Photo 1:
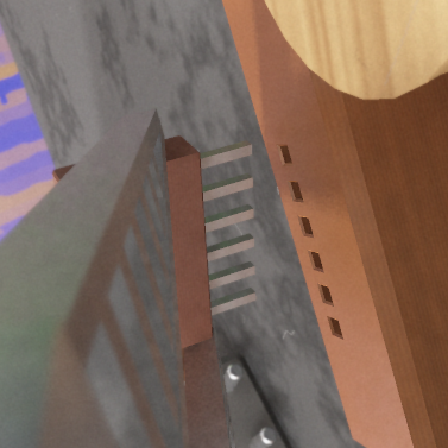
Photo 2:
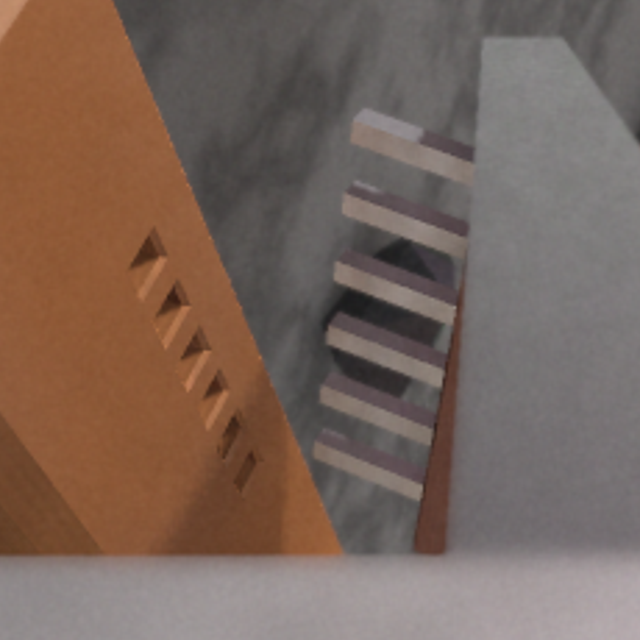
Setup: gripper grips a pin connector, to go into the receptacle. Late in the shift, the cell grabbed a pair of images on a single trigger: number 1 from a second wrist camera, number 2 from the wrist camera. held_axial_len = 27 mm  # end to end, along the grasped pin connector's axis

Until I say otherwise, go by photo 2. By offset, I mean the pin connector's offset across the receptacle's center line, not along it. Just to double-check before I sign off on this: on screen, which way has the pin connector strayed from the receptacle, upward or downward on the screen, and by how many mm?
Upward, 7.3 mm
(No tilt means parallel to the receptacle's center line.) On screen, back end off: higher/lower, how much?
Lower, 3°
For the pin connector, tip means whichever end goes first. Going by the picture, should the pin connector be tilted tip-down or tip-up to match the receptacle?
tip-down
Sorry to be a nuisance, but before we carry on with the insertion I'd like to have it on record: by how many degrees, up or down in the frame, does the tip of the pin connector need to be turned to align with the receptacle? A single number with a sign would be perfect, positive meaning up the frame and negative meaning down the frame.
-3°
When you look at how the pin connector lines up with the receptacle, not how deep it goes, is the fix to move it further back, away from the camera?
No
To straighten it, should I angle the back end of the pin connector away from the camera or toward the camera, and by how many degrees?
Toward the camera, 4 degrees
